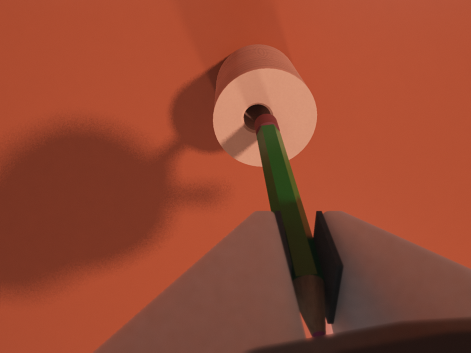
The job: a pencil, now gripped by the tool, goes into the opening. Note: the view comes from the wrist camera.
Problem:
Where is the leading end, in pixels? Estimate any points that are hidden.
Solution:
(265, 122)
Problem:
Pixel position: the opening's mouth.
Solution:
(257, 118)
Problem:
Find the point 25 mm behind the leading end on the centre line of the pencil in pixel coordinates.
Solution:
(274, 159)
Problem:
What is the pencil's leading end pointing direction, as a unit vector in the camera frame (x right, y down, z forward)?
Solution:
[-0.05, -0.57, 0.82]
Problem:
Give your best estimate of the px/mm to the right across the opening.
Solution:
2.7
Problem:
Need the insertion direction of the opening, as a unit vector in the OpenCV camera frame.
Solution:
[-0.02, -0.50, 0.86]
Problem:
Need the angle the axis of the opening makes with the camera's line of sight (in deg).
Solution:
21
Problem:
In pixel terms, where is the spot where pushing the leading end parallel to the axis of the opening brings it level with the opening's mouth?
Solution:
(265, 121)
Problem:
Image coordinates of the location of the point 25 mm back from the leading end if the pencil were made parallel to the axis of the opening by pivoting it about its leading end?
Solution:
(272, 153)
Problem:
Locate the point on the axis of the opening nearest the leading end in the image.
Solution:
(257, 120)
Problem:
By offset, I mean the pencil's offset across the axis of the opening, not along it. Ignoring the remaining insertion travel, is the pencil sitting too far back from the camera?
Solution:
Yes.
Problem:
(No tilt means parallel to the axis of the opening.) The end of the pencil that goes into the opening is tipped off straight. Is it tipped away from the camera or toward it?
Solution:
toward
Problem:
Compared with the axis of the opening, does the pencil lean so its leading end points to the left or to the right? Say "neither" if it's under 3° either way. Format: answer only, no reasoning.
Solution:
neither
